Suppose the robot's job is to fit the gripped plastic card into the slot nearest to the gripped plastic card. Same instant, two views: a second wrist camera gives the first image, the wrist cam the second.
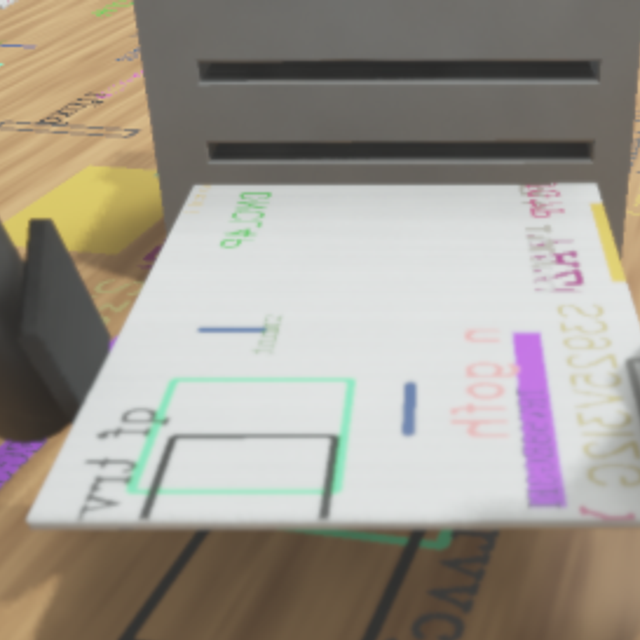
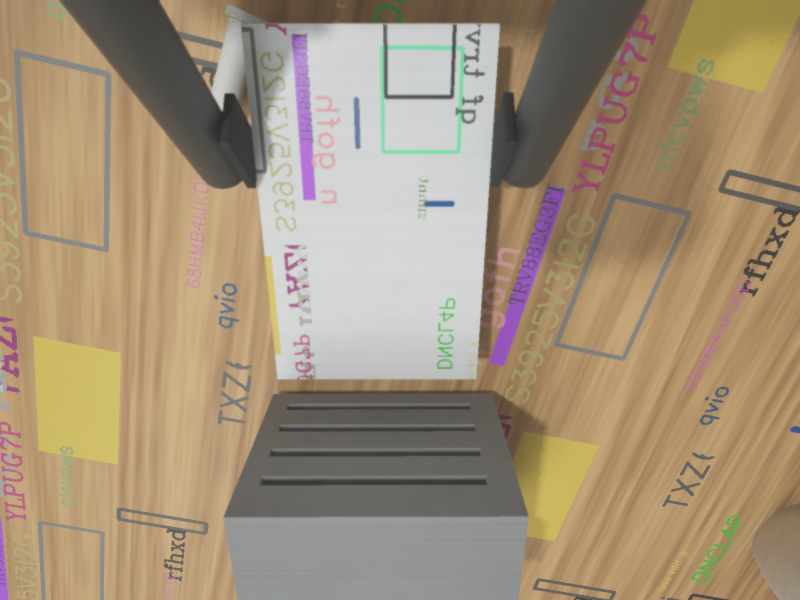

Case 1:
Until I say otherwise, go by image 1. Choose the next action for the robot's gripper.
It's lined up and straight, so push it straight in.
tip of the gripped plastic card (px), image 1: (395, 187)
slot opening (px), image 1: (400, 152)
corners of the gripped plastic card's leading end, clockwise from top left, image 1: (205, 184), (585, 184), (585, 191), (206, 191)
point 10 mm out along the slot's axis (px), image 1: (398, 173)
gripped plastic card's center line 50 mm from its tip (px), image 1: (380, 340)
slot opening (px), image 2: (377, 427)
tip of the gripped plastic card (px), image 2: (377, 378)
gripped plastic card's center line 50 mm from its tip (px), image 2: (373, 195)
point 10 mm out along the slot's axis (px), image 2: (376, 398)
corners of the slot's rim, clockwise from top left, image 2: (280, 425), (474, 424), (475, 430), (278, 430)
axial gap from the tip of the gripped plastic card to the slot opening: 16.1 mm
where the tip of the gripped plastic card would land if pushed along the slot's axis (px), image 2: (378, 427)
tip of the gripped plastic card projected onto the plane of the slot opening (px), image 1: (398, 152)
